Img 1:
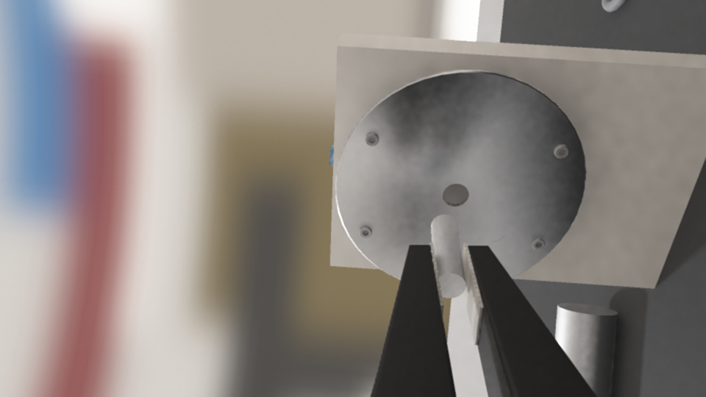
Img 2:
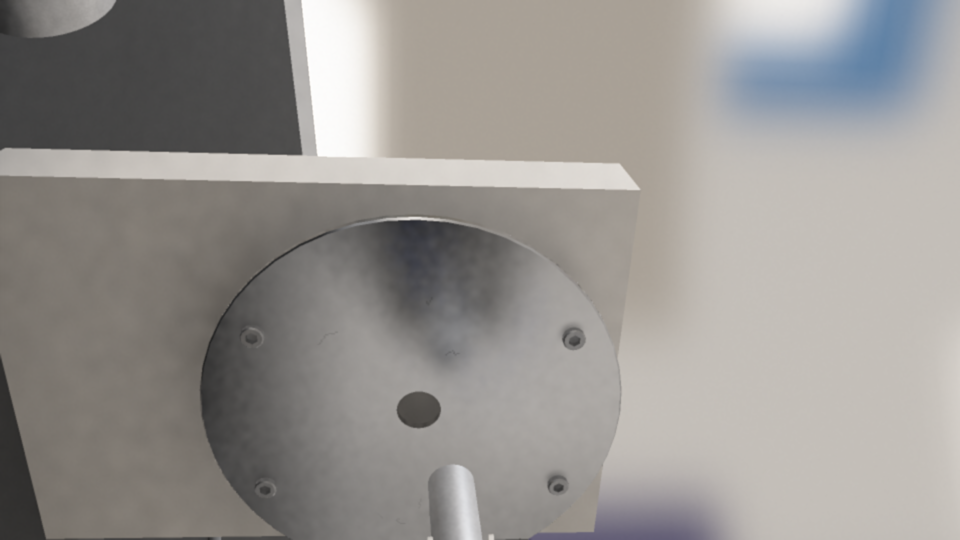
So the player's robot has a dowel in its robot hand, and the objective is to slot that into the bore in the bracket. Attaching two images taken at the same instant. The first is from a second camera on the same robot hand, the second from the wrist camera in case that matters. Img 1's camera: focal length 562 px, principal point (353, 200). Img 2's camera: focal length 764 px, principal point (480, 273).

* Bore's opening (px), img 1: (455, 195)
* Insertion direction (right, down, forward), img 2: [-0.06, -0.42, 0.91]
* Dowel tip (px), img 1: (444, 225)
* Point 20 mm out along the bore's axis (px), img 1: (461, 222)
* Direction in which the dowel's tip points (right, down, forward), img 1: [0.09, -0.49, 0.87]

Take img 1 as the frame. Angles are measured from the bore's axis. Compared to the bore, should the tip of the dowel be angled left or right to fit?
Left.

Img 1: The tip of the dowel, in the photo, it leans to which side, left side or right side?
right
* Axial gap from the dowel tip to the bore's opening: 24.4 mm
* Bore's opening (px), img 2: (418, 410)
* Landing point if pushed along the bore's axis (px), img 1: (438, 192)
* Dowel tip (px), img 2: (451, 483)

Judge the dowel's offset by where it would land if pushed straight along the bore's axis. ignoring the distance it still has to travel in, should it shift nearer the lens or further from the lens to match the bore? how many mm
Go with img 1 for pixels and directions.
further from the lens, 2.5 mm

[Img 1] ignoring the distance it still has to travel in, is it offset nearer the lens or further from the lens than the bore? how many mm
nearer the lens, 2.5 mm
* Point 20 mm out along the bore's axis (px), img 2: (418, 466)
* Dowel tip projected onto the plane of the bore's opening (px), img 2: (447, 412)
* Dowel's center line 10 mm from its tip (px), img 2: (454, 518)

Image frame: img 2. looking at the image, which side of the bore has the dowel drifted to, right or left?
right

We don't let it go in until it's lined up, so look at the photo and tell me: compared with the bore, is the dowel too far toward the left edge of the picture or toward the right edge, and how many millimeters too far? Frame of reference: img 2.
Toward the right edge, 6.6 mm
